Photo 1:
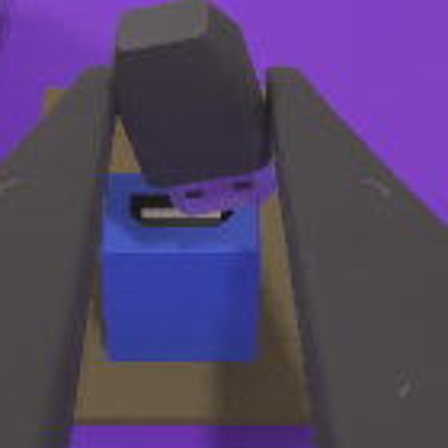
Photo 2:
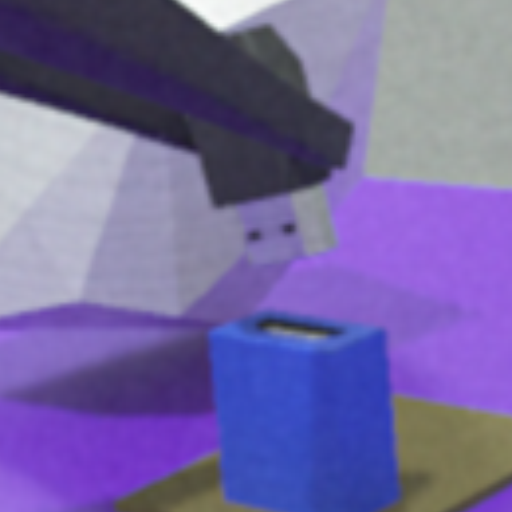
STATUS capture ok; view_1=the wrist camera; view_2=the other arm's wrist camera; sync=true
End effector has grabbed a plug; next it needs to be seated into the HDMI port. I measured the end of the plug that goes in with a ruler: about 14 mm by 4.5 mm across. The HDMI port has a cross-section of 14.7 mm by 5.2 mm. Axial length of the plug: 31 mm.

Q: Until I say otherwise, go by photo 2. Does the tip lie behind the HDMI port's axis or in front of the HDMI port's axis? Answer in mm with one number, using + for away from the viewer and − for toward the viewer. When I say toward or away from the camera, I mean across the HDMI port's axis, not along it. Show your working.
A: Photo 2: tip at x=290, y=259, HDMI port at x=297, y=328
Photo 1: tip at x=225, y=196, HDMI port at x=181, y=209
Let g be the gap along the axis, d the offset away from photo 2's camera, and s the offset to the right in photo 2
s ≈ 0.0 mm
In photo 2 it looks 9.3 mm out along the axis: 0.96 g + 0.29 d = 9.3
In photo 1 it looks 5.8 mm across the axis (right is positive): -0.63 d + 0.78 s = 5.8
Solving: g = 12.5 mm, d = -9.2 mm
So: -9.2
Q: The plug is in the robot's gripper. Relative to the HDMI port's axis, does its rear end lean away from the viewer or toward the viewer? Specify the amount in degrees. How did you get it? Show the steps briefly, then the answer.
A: If it were straight, the plug would be seen about 75° from end-on
It's seen about 85° from end-on
Its rear end leans 85 - 75 = 10° away from the viewer, so its tip points toward the viewer
So: 10° away
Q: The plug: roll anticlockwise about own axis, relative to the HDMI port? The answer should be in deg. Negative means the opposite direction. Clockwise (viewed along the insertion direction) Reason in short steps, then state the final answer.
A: Across its tip, its midline runs from x=253, y=266 to x=329, y=251
Matched to the HDMI port, that would run from x=253, y=266 to x=329, y=251
So it's rolled about 0°
So: 0
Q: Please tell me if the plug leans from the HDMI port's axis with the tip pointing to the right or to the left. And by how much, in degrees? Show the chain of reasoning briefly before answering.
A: Tip at x=290, y=259
30 mm back along its center line: x=231, y=43
If it were straight, that would be at x=272, y=39
The difference has a component of 41.4 px to the left
At about 7.52 px/mm, that's 41.4 / 7.52 = 5.5 mm
Its rear end leans asin(5.5 / 30) = 11° that way, so its tip points to the right
So: 11° right
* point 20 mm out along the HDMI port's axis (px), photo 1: x=180, y=110
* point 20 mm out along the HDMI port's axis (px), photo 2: x=285, y=188
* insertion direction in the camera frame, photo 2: [0.09, 0.98, 0.18]
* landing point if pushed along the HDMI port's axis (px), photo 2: x=298, y=348
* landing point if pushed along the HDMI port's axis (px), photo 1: x=224, y=257
